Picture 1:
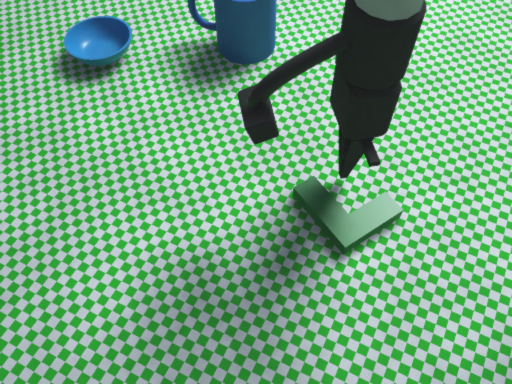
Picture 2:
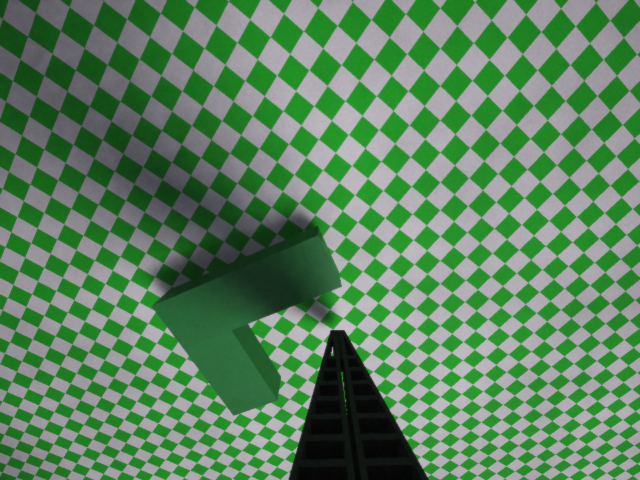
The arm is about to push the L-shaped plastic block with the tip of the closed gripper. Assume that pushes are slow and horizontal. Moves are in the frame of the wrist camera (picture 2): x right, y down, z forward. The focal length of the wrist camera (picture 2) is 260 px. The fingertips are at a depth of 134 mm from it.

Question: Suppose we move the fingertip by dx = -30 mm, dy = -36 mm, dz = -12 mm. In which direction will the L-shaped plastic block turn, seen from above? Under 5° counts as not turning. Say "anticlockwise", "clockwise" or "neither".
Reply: anticlockwise
